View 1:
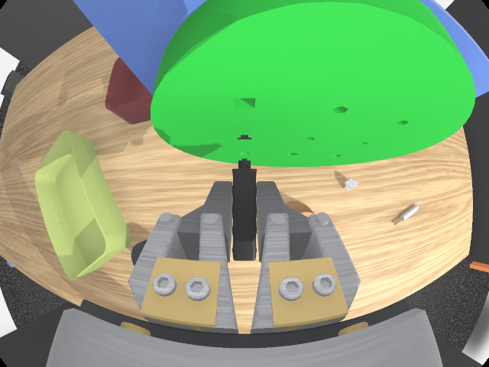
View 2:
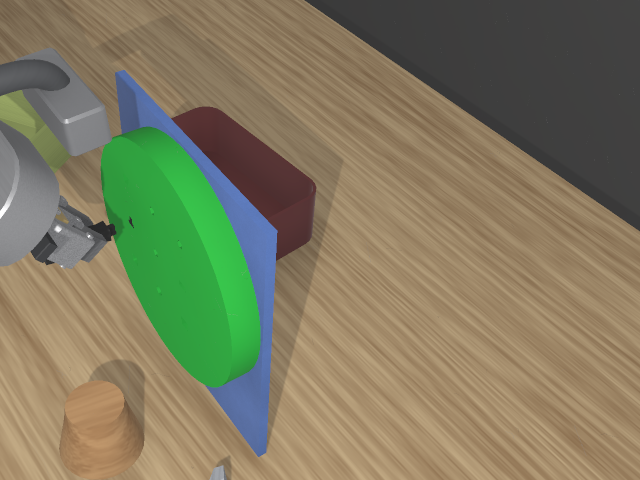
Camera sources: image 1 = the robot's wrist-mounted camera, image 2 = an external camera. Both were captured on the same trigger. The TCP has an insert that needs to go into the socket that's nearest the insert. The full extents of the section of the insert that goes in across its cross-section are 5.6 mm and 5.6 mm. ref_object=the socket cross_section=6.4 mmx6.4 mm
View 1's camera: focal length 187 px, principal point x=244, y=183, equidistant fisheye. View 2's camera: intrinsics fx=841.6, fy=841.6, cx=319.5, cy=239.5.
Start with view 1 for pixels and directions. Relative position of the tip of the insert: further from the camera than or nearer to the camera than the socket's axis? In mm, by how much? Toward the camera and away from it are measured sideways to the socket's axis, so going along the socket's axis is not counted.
0 mm
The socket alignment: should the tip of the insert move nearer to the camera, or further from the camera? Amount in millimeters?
0 mm
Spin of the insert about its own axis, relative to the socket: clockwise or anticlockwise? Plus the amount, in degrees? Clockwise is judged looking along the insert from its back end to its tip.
Unclear from this view: probably between 26° clockwise and 8° anticlockwise. A closer look or another angle would help.
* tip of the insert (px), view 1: x=244, y=159
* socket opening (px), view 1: x=244, y=137
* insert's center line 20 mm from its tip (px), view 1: x=244, y=204
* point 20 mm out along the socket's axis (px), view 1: x=244, y=179
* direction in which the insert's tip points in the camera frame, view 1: [0.00, -1.00, 0.08]
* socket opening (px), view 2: x=130, y=221
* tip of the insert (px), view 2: x=114, y=227
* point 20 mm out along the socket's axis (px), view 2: x=100, y=233
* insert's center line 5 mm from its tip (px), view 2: x=106, y=230
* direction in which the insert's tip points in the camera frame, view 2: [0.81, -0.36, 0.46]
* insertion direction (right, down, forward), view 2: [0.81, -0.36, 0.46]
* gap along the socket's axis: 11 mm
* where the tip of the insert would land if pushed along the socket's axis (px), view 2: x=130, y=221
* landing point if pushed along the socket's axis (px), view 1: x=244, y=137
